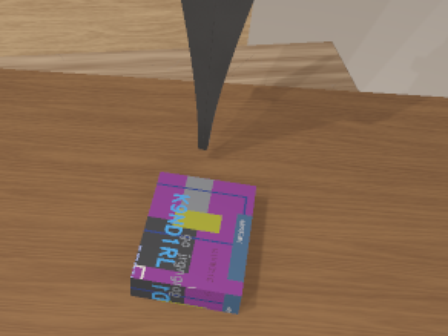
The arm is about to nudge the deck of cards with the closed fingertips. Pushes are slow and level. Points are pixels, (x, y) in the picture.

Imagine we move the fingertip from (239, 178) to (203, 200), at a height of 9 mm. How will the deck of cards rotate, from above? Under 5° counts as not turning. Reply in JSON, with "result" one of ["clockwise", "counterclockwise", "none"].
{"result": "counterclockwise"}
